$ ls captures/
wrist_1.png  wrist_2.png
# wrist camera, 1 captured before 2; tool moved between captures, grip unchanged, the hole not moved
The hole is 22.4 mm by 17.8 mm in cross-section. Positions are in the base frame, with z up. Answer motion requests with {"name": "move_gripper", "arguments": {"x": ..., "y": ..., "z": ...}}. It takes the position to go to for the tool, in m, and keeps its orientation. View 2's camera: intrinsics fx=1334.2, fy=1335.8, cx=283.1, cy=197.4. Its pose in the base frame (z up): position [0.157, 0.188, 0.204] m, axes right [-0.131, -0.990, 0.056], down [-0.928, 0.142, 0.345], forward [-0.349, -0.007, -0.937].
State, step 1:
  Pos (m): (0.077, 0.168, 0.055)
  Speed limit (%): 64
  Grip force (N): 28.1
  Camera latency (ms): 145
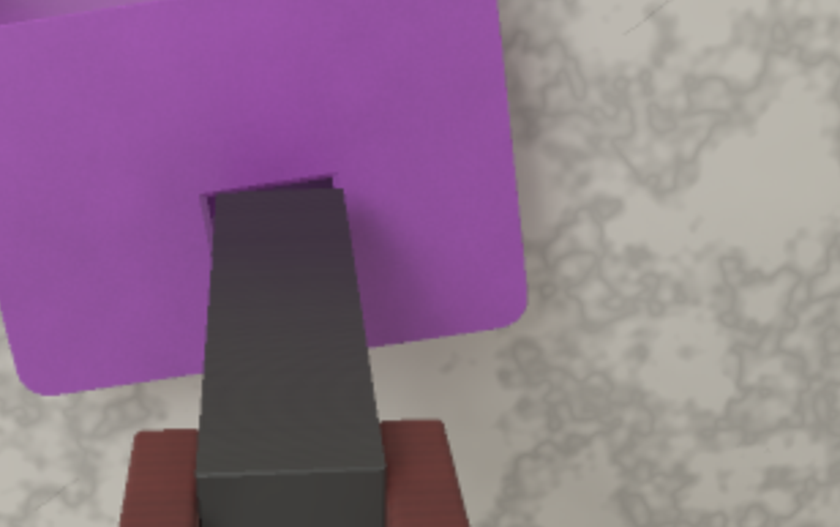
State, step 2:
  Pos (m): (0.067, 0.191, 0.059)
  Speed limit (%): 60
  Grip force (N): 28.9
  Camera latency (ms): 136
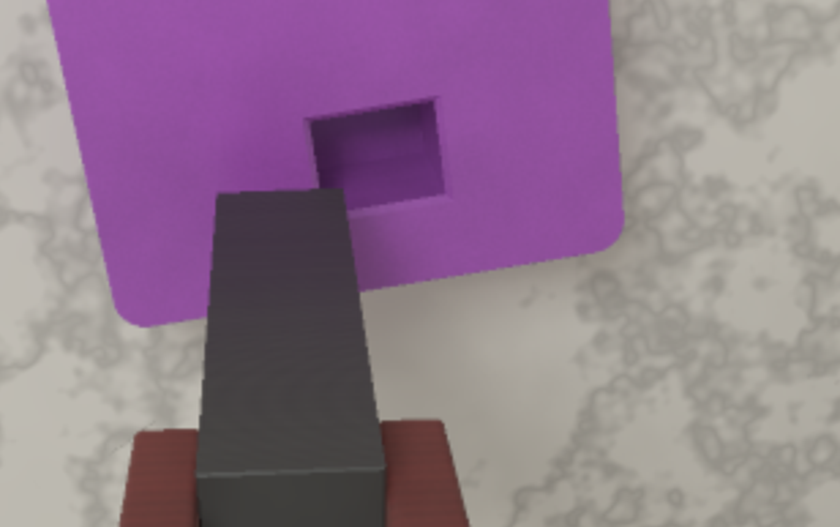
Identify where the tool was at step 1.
(0.077, 0.168, 0.055)
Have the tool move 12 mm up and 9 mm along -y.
{"name": "move_gripper", "arguments": {"x": 0.067, "y": 0.182, "z": 0.071}}
